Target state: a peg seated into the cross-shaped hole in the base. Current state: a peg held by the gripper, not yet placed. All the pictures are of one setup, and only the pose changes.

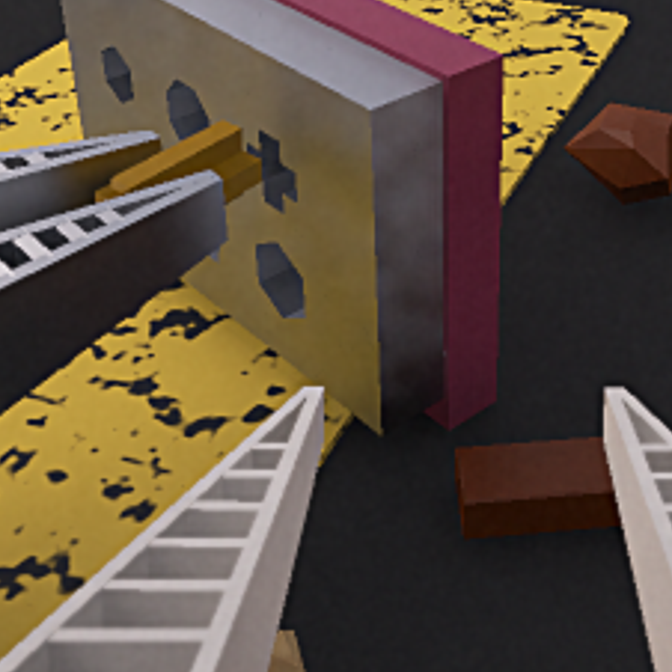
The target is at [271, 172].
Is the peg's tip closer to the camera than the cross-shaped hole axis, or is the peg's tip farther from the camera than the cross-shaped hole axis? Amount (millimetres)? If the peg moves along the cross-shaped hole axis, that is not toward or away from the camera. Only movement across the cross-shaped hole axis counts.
Closer, 4 mm
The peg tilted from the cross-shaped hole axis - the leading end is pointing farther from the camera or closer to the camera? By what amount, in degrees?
Farther, 10°
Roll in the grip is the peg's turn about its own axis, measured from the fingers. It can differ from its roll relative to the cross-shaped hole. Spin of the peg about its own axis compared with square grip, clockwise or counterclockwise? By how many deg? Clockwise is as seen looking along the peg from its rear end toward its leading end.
Clockwise, 4°
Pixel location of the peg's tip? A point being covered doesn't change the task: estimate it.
[237, 155]
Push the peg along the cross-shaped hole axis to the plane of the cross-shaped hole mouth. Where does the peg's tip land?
[268, 142]
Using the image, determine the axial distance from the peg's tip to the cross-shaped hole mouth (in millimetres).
8 mm

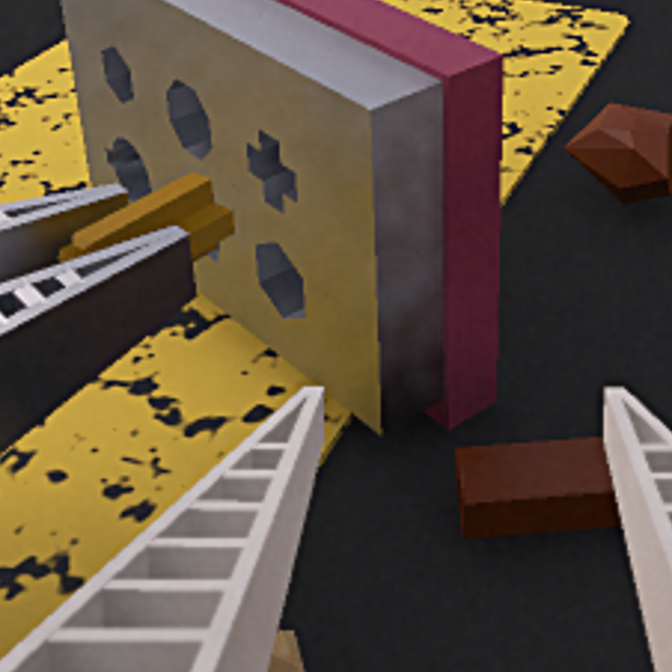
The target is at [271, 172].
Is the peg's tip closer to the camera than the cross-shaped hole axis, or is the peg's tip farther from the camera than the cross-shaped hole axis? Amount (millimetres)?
Closer, 5 mm
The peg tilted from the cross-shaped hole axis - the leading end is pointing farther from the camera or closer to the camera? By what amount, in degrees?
Farther, 9°
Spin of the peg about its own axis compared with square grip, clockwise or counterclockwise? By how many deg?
0°
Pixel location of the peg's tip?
[209, 207]
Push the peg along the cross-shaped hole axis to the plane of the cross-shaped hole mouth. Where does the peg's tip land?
[285, 176]
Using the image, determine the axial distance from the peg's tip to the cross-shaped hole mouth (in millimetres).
20 mm

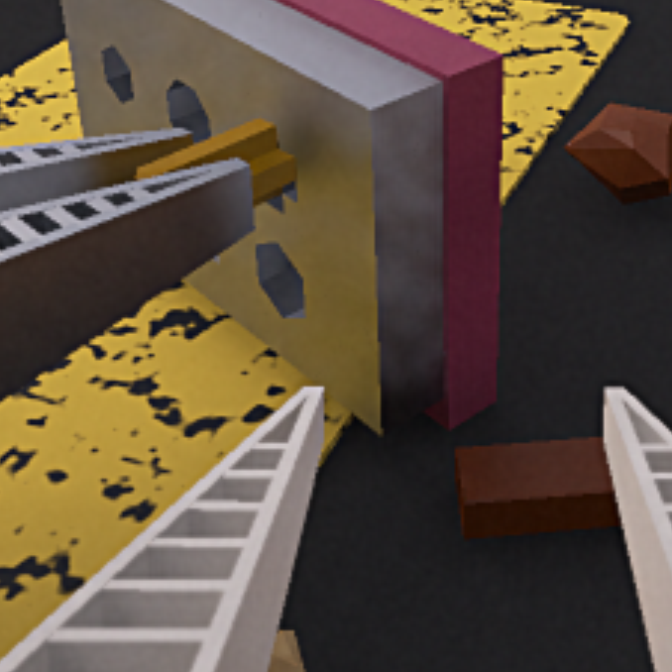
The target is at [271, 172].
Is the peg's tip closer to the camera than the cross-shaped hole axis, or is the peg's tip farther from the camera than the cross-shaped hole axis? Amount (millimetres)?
Closer, 10 mm
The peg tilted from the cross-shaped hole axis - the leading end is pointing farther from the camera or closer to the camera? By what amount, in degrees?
Farther, 3°
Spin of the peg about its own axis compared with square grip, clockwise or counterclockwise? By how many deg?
Clockwise, 2°
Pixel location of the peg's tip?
[275, 154]
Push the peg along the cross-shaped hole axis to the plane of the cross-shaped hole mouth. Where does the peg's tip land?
[286, 149]
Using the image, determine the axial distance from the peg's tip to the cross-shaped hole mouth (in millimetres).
3 mm

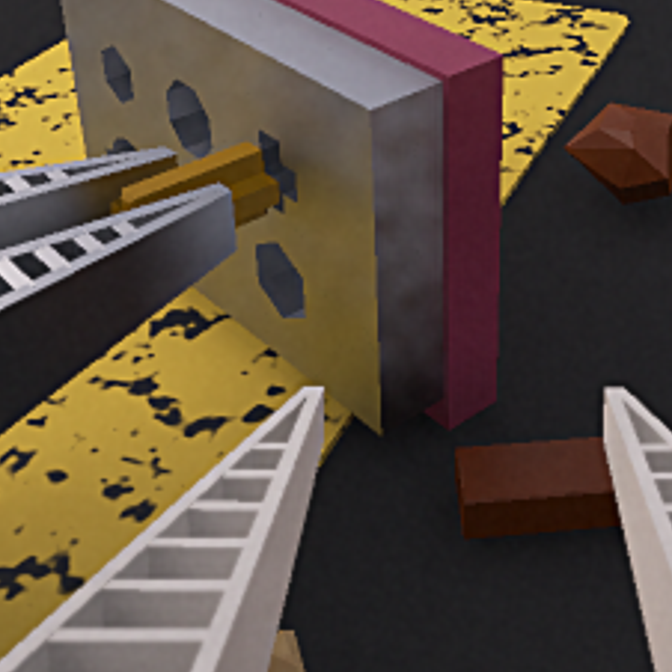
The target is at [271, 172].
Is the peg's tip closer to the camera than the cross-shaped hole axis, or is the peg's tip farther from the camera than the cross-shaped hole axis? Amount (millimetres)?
0 mm
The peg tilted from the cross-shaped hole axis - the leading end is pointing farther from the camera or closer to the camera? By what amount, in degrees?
0°
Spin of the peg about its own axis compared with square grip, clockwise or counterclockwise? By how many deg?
0°
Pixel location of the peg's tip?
[261, 176]
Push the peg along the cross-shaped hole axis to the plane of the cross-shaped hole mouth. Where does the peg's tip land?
[271, 172]
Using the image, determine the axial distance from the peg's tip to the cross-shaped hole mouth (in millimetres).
3 mm

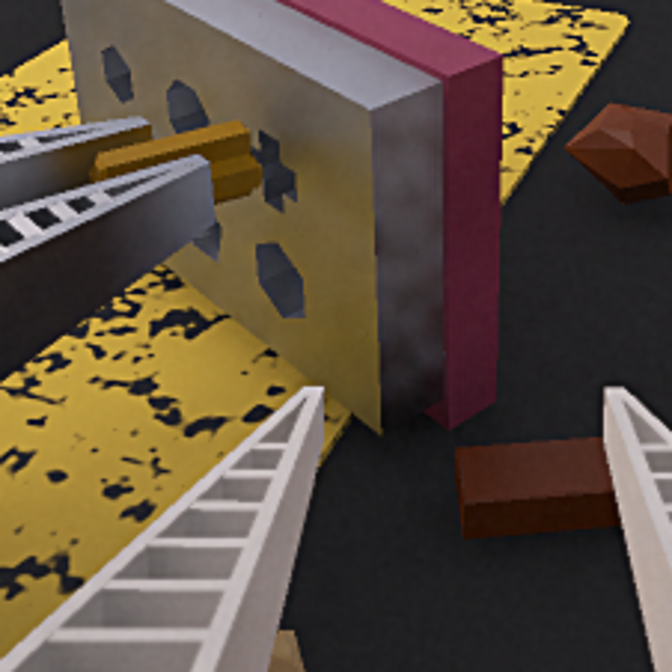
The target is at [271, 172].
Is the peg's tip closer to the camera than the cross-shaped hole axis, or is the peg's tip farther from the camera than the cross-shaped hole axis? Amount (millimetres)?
Closer, 3 mm
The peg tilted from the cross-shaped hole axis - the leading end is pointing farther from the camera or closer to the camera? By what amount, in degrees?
Closer, 10°
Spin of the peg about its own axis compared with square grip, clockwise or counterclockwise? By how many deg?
Clockwise, 6°
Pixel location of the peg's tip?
[249, 156]
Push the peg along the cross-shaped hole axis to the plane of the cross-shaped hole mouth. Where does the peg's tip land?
[269, 148]
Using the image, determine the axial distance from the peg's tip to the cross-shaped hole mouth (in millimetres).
5 mm

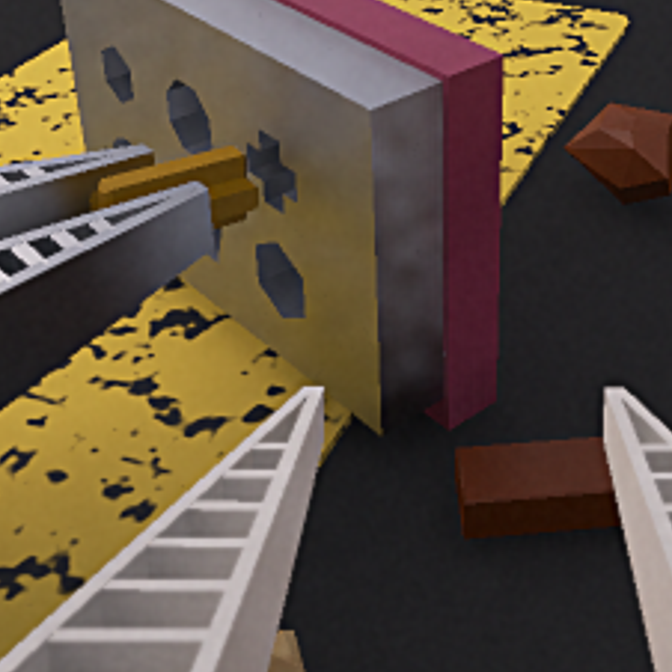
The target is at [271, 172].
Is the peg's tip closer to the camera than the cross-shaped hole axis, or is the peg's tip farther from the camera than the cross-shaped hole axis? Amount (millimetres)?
Farther, 5 mm
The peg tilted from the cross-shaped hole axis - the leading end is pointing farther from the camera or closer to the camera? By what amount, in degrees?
Closer, 2°
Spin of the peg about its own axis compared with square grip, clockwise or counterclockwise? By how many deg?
0°
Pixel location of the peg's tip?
[243, 181]
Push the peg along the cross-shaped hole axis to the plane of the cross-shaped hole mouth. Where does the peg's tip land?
[260, 174]
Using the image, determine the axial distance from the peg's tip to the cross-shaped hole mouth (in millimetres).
5 mm

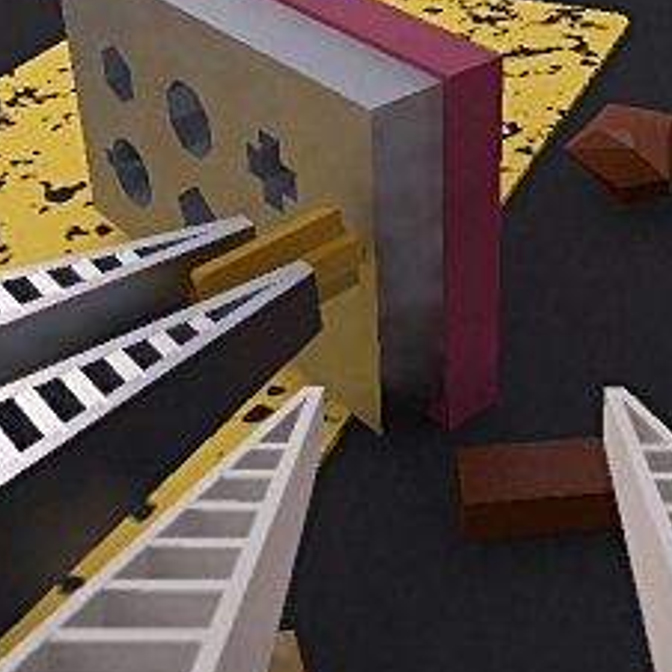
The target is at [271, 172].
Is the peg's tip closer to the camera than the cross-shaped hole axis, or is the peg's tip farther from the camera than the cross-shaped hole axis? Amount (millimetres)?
Closer, 26 mm
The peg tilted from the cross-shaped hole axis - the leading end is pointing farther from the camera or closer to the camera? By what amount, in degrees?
Closer, 4°
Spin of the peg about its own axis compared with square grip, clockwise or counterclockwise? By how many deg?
Counterclockwise, 19°
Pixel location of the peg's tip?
[345, 242]
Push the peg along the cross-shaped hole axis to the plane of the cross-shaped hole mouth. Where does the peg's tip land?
[362, 234]
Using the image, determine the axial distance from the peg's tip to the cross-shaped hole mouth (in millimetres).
4 mm
